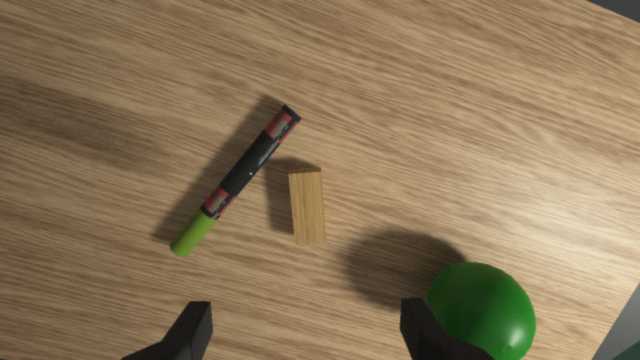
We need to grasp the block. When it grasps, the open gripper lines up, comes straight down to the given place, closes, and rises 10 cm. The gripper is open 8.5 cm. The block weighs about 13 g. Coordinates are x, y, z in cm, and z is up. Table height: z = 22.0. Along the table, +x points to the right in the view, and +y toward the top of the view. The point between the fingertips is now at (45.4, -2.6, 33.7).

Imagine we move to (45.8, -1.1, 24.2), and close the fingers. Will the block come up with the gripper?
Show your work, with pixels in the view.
Open fingertips: (253, 213) and (369, 212)
Their height above the table: 2.2 cm
Way in: clear.
Between the pads: nothing. They close 0.6 cm short of it.
Answer: No
